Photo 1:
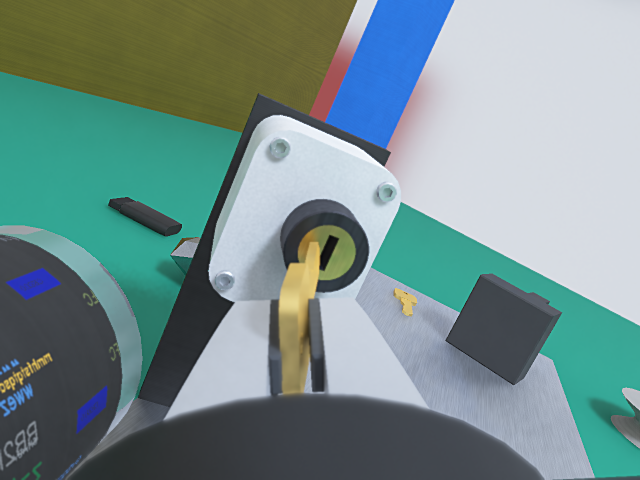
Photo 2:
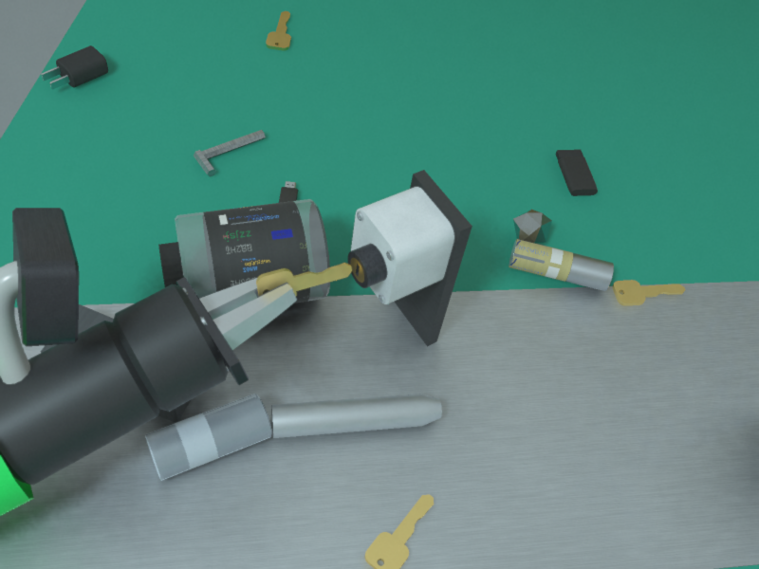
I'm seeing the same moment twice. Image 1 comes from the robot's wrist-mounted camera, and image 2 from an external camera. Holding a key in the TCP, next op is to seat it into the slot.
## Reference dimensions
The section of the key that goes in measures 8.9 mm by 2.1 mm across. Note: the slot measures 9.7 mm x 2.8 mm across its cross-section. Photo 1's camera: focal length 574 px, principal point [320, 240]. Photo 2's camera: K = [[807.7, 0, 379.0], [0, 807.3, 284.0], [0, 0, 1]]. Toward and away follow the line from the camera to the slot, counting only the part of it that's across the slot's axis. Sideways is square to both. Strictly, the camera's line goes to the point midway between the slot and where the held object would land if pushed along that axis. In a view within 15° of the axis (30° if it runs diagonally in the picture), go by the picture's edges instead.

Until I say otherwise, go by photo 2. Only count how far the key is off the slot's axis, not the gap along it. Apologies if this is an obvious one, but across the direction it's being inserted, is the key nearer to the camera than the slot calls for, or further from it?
further
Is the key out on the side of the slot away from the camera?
Yes
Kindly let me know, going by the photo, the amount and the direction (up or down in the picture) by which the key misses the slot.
Up, 2.5 mm
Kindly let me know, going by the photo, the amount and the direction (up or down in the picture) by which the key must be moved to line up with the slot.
Down, 2.5 mm
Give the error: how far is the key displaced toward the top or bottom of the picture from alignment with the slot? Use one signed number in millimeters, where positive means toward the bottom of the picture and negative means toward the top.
-2.5 mm
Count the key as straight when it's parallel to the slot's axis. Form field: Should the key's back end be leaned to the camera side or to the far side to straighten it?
The back end should be leaned 9° to the camera side.
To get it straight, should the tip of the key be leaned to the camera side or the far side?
Lean it 9° to the far side.
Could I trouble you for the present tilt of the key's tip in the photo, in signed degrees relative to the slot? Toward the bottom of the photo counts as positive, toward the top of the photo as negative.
+7°
